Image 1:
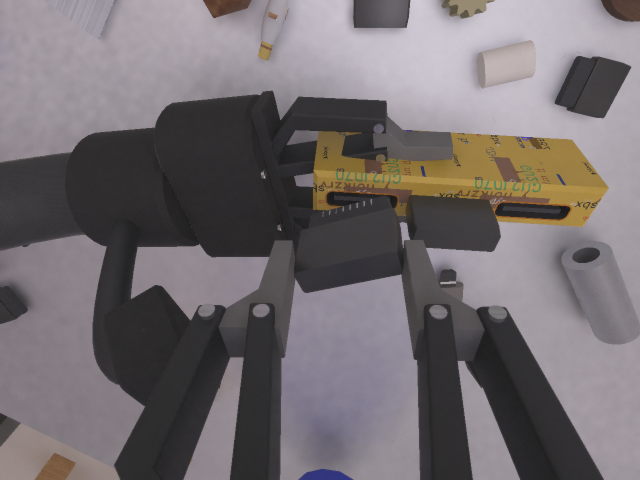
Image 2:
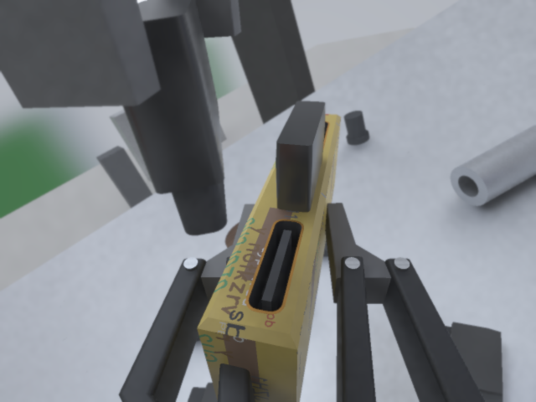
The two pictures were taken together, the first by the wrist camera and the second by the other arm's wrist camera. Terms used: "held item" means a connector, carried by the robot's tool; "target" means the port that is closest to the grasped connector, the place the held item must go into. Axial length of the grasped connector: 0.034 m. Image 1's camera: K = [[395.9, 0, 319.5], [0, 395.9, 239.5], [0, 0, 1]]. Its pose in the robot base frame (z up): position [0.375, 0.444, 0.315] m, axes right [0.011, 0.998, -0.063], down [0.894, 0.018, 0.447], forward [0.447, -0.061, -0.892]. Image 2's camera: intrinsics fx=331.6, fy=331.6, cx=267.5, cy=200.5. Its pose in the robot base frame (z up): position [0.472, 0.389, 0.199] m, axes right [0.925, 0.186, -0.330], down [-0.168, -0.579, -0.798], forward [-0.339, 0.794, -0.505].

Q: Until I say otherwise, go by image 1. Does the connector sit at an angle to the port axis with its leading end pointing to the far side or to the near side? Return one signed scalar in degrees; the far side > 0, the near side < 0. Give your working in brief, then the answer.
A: Leading end at (350, 212)
30 mm back along its center line: (347, 264)
If it were straight, that would be at (349, 269)
The difference has a component of 4.3 px to the near side
At about 1.97 px/mm, that's 4.3 / 1.97 = 2.2 mm
Its rear end leans asin(2.2 / 30) = 4° that way, so its leading end points to the far side
Answer: 4

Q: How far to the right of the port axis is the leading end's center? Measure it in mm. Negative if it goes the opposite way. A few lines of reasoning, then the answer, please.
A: Leading end at (350, 212), port at (361, 200)
Gap along the axis ≈ 26.3 mm
Pushed straight in, it lands at (350, 174)
Its miss has a component of 11.0 px left
Scale that way ≈ 2.2 px/mm
Offset = 11.0 / 2.2 = 5.0 mm
Answer: -5.0

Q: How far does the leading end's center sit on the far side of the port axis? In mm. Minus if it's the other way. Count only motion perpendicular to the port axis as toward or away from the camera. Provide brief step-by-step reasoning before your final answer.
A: Image 1: leading end at (350, 212), port at (361, 200)
Image 2: leading end at (206, 185), port at (278, 259)
Let g be the gap along the axis, d the offset away from image 1's camera, and s the offset to the right in image 1
s ≈ -5.0 mm
In image 1 it looks 4.7 mm out along the axis: 0.62 g + 0.78 d + 0.02 s = 4.7
In image 2 it looks -15.3 mm across the axis (right is positive): 0.99 d + 0.14 s = -15.3
Solving: g = 26.3 mm, d = -14.7 mm
Answer: -14.7

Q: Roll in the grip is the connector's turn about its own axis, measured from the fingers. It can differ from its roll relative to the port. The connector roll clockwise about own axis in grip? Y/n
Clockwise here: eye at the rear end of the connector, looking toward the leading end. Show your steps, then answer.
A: Across its leading end, its midline runs from (311, 222) to (390, 202)
Square in the fingers, that would run from (309, 212) to (391, 213)
So it's rolled about 18° counterclockwise
Answer: no

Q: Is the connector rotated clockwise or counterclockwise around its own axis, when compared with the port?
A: counterclockwise

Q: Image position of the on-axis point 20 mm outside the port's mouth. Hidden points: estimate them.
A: (362, 229)

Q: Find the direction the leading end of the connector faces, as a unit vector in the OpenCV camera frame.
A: [0.09, -0.64, 0.76]

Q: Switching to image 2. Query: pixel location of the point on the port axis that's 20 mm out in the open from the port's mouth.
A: (276, 199)

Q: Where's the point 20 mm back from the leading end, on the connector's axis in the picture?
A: (181, 95)

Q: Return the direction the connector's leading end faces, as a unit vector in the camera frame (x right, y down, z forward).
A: [0.11, 0.80, 0.59]

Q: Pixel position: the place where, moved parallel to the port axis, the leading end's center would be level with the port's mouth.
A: (220, 268)
